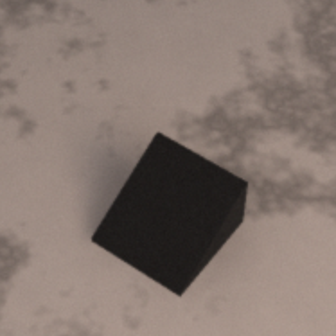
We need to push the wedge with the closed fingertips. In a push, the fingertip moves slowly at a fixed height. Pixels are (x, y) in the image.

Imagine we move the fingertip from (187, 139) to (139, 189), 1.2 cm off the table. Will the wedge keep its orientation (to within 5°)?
No.
